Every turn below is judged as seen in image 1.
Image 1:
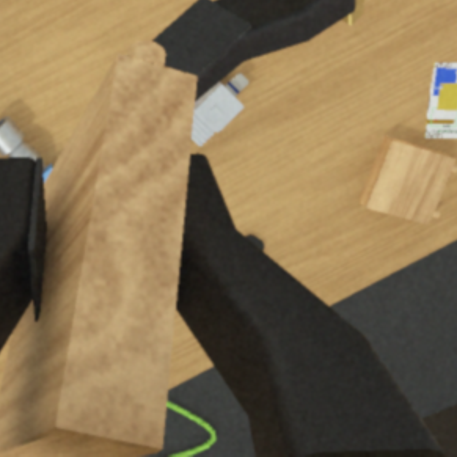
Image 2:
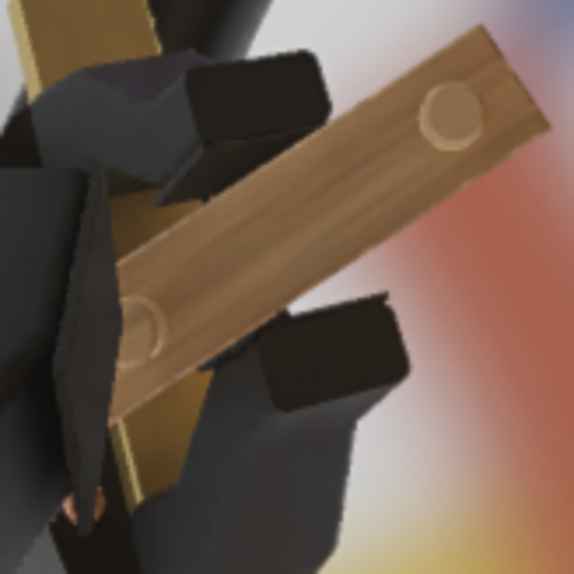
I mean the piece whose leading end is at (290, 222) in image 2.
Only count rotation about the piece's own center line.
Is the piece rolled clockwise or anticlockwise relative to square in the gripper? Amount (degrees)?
clockwise, 17 degrees

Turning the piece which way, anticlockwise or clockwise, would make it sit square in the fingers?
anticlockwise

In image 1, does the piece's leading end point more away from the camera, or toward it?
away
